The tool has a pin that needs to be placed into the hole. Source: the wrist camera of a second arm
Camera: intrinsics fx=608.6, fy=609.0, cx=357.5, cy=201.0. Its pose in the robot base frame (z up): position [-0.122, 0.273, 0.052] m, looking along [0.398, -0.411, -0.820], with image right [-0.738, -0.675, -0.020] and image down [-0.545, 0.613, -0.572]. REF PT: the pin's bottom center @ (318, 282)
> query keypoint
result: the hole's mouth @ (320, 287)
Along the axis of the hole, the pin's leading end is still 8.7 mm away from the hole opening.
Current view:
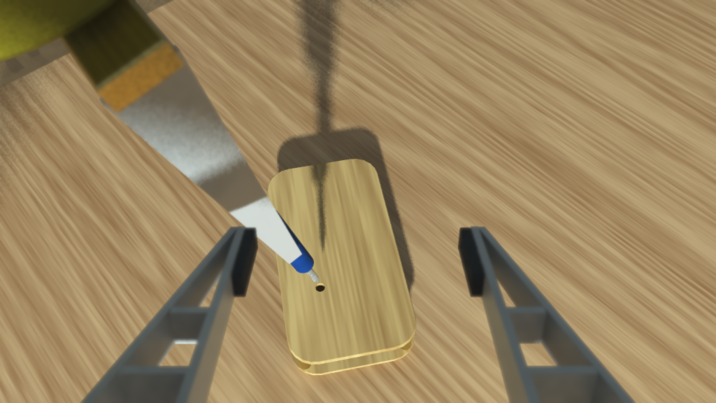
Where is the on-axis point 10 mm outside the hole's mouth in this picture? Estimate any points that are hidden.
(318, 276)
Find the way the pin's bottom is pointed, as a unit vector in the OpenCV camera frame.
[0.23, 0.47, 0.85]
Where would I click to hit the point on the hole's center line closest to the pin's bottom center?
(318, 277)
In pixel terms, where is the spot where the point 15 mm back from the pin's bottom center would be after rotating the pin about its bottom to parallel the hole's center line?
(316, 264)
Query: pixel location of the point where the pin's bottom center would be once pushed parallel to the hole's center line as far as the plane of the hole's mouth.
(320, 291)
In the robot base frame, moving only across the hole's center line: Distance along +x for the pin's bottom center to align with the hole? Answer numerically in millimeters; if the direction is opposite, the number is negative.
1.5
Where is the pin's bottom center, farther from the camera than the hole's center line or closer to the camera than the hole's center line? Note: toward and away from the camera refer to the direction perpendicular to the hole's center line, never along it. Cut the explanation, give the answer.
Closer
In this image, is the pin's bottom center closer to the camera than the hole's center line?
Yes
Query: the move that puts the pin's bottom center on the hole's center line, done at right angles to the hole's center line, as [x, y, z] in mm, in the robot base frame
[1.5, -1.4, 0.0]
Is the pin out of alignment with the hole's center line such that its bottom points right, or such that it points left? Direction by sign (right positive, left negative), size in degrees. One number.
13
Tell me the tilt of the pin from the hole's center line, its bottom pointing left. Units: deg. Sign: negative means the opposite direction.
-13
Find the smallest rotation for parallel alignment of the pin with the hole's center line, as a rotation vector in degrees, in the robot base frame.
[13, -5, 0]
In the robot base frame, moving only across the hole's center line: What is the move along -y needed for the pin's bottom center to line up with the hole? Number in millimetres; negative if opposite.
1.4
